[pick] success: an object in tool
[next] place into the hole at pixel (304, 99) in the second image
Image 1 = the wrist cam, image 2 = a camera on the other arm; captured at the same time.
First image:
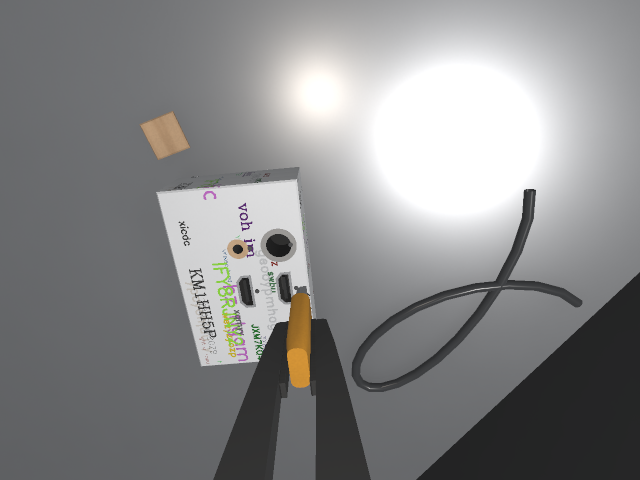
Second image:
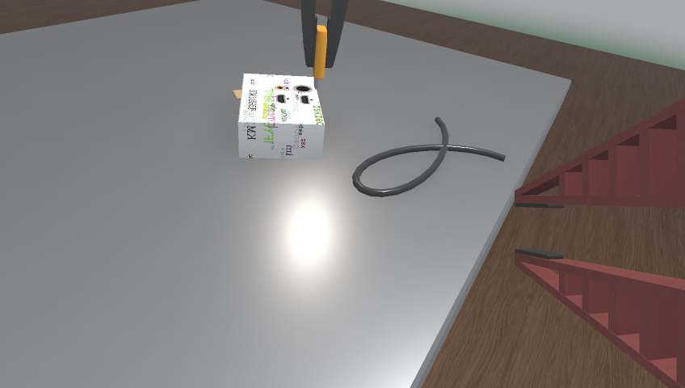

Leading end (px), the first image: (302, 300)
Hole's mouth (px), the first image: (284, 288)
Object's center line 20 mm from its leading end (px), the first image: (301, 328)
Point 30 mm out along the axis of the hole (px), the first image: (278, 327)
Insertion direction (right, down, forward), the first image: [-0.01, -0.37, 0.93]
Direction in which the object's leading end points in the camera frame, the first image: [-0.01, -0.37, 0.93]
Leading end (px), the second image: (317, 86)
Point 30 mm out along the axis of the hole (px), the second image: (307, 60)
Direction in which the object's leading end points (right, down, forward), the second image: [-0.10, 0.81, 0.57]
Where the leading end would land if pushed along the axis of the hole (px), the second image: (316, 100)
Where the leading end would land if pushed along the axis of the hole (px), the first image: (303, 288)
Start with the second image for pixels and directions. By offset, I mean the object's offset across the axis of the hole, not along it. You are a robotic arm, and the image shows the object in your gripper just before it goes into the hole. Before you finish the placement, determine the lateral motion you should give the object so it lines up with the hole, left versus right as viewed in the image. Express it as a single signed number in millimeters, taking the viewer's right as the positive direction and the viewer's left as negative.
-9 mm
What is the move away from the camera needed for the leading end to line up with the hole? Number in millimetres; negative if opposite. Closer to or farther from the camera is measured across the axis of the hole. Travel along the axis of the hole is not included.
0
